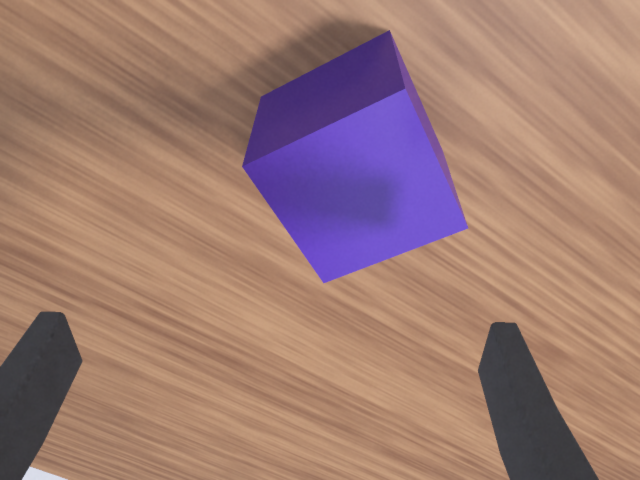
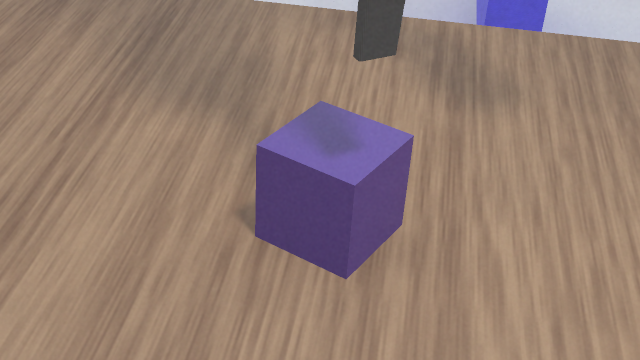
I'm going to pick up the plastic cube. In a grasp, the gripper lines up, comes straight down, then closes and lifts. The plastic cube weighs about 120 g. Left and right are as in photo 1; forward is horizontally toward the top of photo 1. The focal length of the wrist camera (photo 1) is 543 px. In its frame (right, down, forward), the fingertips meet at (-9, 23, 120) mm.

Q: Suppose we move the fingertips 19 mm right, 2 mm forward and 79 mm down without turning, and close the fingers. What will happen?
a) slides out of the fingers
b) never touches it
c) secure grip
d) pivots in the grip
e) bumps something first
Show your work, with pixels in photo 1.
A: Open fingertips: (218, 158) and (490, 163)
Their height above the table: 27 mm
Way in: clear.
The fingers overlap it by 24 mm from their tips.
Width at the pads: 62 mm
Once gripped, the pads press on it about 15° from head-on.
Weight: about 120 g
Center of mass: (356, 157), 2 mm horizontally from the middle of where it's gripped
The pads can hold that.
Answer: c

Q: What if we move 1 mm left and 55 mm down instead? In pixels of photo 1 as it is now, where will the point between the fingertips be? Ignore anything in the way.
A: (290, 205)

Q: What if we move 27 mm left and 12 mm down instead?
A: (169, 304)

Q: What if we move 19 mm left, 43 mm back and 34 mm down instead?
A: (234, 355)
